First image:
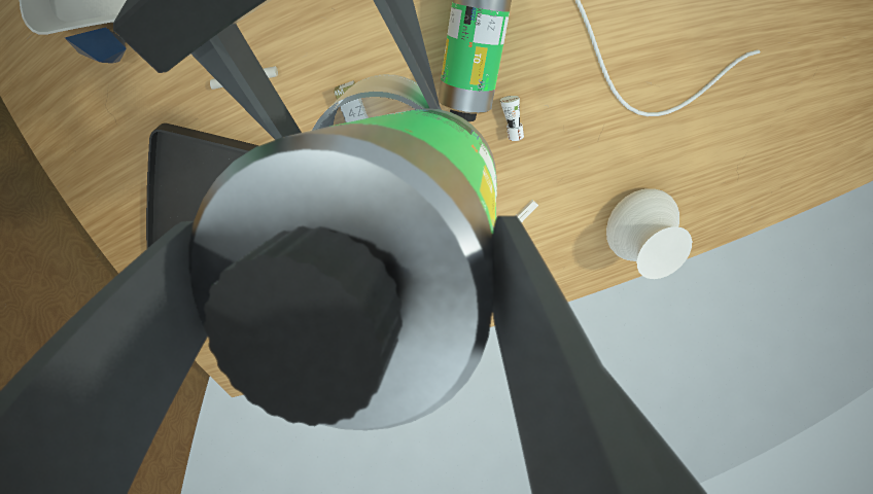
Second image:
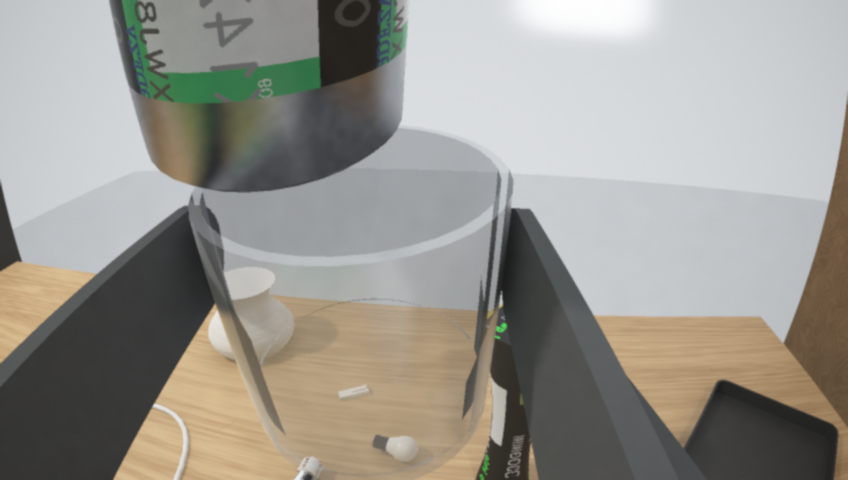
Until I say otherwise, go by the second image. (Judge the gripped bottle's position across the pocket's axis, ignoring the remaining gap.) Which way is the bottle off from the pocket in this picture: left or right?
left

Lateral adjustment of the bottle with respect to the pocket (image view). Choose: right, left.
Right

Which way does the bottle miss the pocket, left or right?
left

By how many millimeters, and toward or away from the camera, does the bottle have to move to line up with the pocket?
15.8 mm toward the camera.

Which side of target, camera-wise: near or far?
Far.

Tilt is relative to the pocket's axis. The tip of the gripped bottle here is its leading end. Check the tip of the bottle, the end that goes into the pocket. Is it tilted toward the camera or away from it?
Away from it

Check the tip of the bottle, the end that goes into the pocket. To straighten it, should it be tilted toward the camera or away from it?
Toward the camera

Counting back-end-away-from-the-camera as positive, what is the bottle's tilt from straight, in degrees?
-13 degrees
